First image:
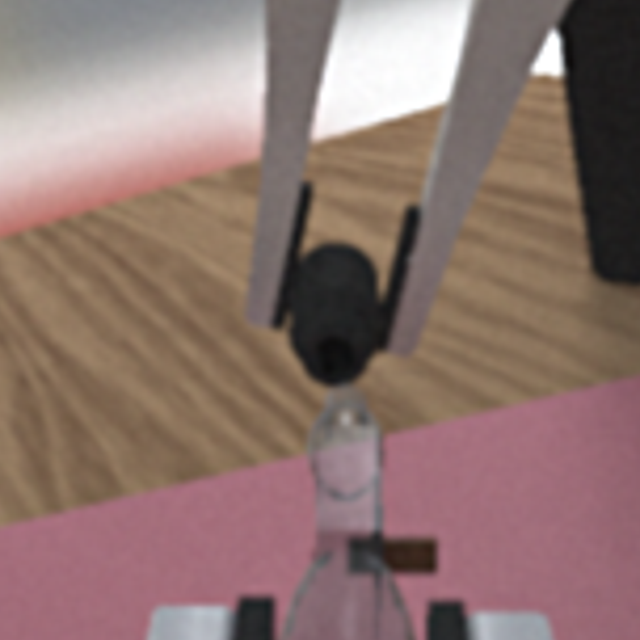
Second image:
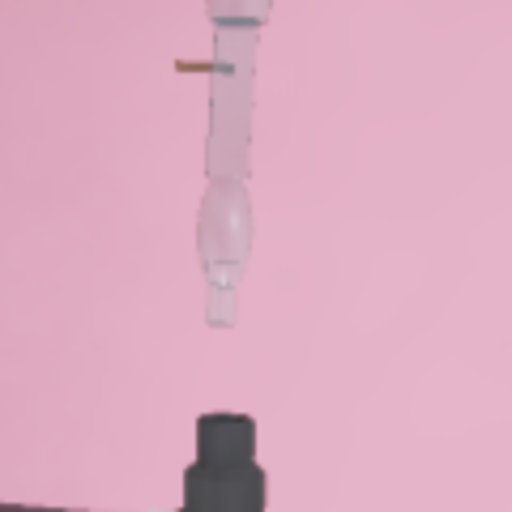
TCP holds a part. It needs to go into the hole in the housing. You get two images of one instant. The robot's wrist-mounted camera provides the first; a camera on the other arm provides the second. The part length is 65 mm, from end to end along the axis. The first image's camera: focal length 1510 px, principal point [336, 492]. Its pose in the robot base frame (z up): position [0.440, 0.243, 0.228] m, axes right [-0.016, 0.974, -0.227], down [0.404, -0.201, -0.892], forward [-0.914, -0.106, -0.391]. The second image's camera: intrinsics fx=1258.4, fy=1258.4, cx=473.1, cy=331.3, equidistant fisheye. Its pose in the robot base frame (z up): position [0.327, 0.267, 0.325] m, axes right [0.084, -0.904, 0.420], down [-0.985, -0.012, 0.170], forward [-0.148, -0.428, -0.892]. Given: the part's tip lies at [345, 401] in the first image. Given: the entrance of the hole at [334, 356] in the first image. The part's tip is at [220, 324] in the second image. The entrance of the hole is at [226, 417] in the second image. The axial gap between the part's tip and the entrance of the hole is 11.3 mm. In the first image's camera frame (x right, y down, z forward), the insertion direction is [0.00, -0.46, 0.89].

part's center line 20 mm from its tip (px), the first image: [346, 492]
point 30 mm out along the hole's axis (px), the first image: [333, 487]
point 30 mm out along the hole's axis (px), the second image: [237, 170]
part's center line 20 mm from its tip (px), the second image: [228, 159]
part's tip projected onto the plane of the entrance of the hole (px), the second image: [217, 416]
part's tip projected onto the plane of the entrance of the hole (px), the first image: [345, 357]

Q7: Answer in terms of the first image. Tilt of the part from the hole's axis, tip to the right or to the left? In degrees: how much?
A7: 0°

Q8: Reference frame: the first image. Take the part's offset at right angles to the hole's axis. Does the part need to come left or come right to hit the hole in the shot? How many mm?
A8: Left, 1.1 mm
